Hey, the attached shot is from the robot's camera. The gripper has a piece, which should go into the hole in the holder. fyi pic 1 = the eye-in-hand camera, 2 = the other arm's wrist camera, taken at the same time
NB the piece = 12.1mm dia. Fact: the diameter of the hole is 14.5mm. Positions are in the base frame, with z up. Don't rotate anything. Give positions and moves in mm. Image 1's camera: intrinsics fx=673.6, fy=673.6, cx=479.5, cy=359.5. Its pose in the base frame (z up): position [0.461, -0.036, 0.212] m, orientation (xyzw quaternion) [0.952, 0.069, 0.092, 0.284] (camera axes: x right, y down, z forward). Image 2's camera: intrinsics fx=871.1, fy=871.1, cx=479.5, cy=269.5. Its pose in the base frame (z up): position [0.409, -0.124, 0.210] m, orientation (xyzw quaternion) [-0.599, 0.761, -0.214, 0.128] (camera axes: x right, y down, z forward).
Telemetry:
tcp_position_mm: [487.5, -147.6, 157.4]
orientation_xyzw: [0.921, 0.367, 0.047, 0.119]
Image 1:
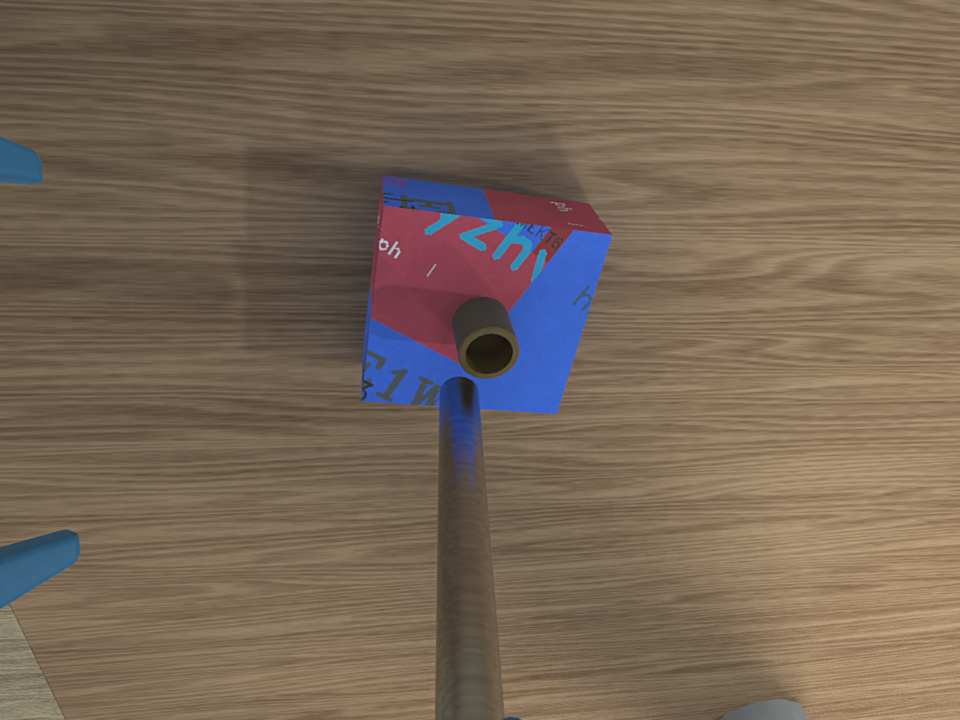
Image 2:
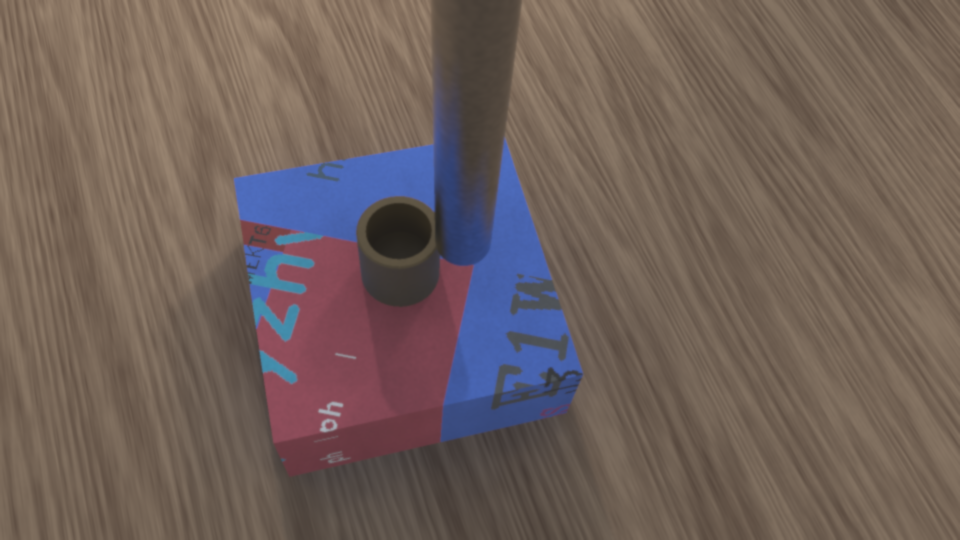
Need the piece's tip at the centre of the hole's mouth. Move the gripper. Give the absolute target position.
[495.0, -135.0, 153.6]
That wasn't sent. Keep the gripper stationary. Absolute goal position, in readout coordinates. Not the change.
[487.5, -147.6, 157.4]
